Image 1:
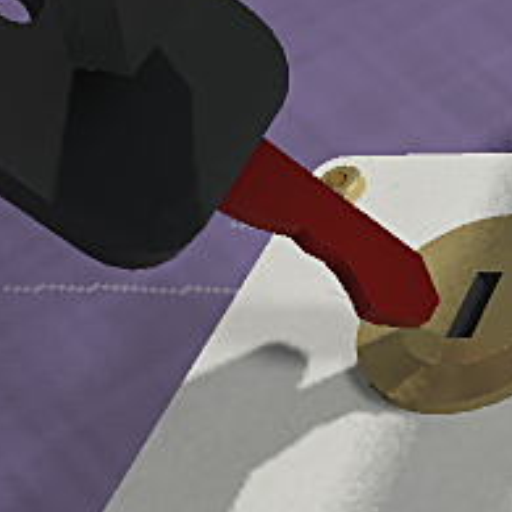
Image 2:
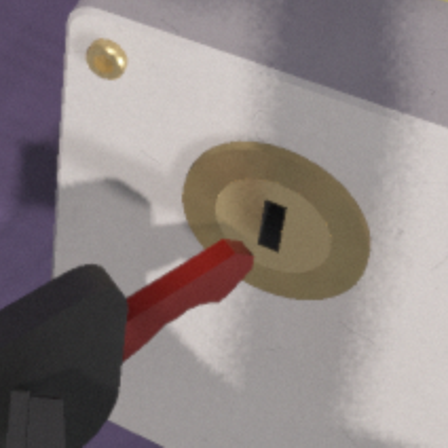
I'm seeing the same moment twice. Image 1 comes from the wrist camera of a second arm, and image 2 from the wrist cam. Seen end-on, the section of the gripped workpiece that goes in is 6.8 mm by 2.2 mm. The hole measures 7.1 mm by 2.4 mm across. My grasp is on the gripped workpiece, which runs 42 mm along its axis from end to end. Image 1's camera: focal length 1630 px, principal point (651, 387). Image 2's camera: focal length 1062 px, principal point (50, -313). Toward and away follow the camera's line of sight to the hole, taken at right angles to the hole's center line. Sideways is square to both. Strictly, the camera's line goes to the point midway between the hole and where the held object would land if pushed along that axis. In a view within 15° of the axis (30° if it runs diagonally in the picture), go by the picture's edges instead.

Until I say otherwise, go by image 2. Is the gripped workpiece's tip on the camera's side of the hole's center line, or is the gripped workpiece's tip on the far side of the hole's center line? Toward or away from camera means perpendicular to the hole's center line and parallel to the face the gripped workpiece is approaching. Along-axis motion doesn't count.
far side

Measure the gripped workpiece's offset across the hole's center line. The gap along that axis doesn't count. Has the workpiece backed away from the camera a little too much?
Yes

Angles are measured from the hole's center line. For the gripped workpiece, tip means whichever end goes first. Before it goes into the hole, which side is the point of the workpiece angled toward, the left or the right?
It's angled toward the right.

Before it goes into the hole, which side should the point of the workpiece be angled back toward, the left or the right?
It should be angled back toward the left.

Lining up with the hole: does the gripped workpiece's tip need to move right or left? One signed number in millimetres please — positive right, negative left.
2

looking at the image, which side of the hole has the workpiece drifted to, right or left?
left
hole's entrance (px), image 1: (474, 304)
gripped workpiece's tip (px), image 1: (428, 314)
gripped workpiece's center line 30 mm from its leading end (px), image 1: (97, 72)
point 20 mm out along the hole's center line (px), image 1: (367, 113)
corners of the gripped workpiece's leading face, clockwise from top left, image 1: (426, 309), (440, 300), (430, 319), (416, 329)
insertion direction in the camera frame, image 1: [0.31, 0.64, 0.70]
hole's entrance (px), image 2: (272, 225)
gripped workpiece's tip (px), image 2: (246, 254)
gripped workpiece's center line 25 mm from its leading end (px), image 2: (57, 374)
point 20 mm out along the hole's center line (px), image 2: (220, 391)
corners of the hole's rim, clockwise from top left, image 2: (265, 198), (287, 207), (278, 252), (257, 244)
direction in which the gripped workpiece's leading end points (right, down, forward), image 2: [0.84, -0.20, 0.51]
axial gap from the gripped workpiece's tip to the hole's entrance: 2 mm
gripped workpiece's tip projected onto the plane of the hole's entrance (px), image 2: (251, 239)
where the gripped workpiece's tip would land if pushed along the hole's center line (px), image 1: (439, 333)

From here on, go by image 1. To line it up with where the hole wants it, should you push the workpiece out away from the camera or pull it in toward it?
Push out
